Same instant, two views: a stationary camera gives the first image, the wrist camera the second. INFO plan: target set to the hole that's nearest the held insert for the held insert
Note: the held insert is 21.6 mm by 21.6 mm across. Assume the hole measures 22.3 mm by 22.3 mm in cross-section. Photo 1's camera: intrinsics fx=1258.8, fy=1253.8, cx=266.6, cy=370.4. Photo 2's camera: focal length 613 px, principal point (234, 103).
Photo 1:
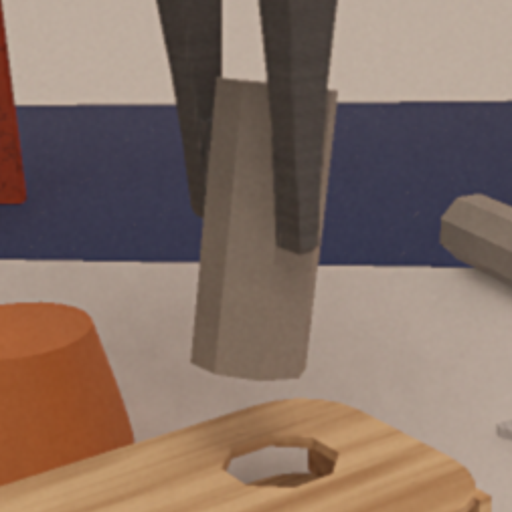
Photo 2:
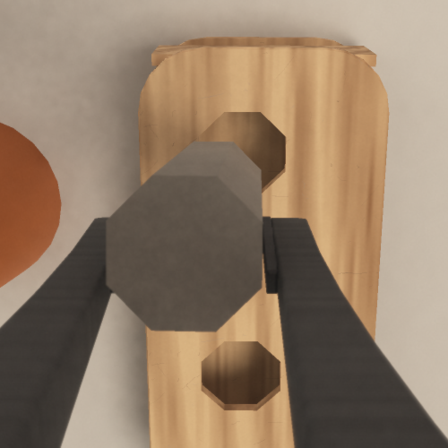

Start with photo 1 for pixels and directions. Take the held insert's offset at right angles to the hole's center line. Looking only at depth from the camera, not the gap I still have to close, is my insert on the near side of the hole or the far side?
It's on the far side.

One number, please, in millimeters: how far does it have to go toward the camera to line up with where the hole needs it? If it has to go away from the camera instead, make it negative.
+5 mm

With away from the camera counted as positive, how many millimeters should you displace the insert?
-5 mm

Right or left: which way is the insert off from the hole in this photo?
It's off to the left.

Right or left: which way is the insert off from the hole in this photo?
It's off to the left.

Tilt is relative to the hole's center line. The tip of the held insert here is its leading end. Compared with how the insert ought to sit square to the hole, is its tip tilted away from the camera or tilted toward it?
Toward it

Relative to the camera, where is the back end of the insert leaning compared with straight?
Away from the camera

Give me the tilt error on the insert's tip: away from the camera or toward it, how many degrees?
Toward the camera, 8.4°

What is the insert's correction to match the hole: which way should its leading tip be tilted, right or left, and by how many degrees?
Right, 8.9 degrees

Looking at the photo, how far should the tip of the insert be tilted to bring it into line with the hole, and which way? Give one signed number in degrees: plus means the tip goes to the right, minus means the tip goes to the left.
8.9°

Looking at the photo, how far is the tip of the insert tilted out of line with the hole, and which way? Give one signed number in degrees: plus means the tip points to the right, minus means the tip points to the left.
-8.9°
